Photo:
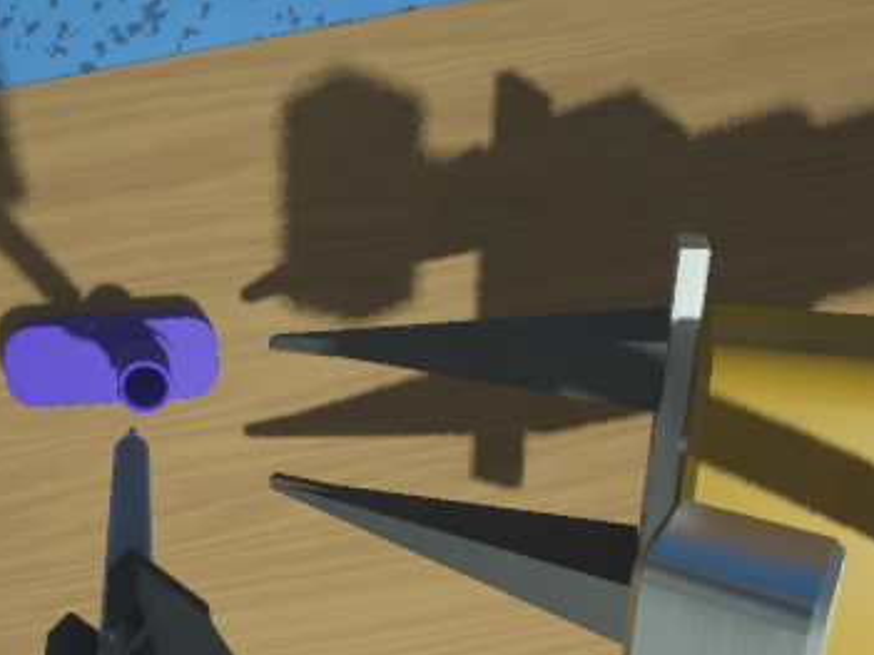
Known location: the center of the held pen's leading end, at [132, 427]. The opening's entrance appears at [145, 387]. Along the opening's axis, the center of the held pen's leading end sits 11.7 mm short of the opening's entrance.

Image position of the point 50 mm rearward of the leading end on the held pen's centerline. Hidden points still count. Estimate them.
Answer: [130, 512]

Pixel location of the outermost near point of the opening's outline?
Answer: [144, 367]

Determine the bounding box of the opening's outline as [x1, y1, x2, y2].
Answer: [123, 367, 166, 407]

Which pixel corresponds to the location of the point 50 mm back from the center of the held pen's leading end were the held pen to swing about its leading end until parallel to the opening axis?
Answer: [134, 513]

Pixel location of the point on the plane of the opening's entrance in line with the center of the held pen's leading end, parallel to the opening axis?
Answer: [132, 412]

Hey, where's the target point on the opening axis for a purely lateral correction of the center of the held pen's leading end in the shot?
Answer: [146, 401]

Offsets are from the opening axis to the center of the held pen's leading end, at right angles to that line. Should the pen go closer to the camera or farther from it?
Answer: Closer

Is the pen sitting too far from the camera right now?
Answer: Yes

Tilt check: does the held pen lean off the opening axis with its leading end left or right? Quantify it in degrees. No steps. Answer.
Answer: Right, 1.1°

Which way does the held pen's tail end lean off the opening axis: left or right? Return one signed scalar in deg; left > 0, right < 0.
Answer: 1.1
